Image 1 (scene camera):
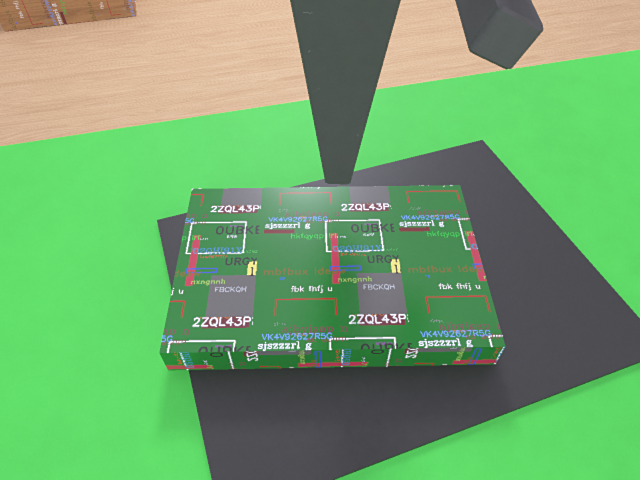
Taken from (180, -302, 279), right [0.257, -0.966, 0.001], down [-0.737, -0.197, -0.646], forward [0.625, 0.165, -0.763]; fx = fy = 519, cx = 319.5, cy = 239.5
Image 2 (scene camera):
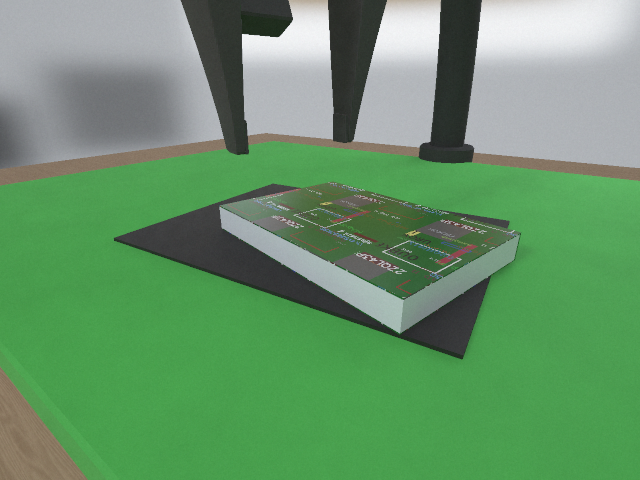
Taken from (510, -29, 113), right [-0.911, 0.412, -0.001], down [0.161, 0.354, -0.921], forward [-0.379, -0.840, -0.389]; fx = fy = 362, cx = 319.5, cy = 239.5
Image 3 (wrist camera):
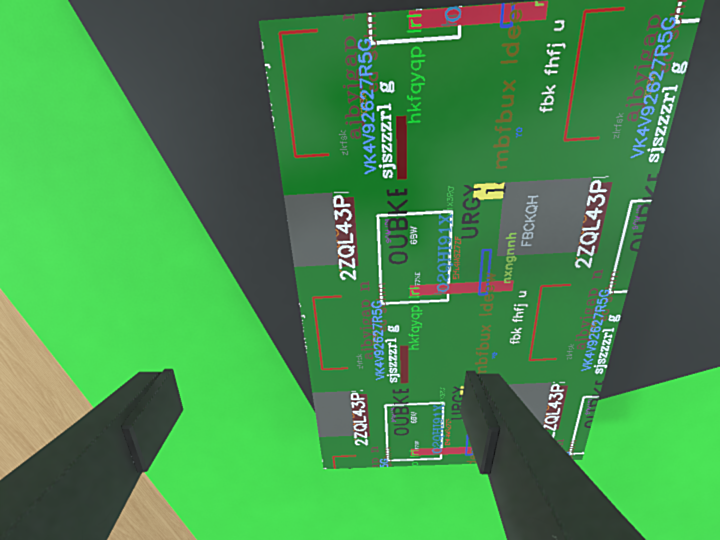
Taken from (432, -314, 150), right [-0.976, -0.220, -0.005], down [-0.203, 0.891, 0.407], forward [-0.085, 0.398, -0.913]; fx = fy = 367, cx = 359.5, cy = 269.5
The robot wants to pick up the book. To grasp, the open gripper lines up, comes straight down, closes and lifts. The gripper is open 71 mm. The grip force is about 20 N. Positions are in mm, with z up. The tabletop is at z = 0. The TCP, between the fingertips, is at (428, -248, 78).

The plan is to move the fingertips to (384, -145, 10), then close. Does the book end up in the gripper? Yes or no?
No
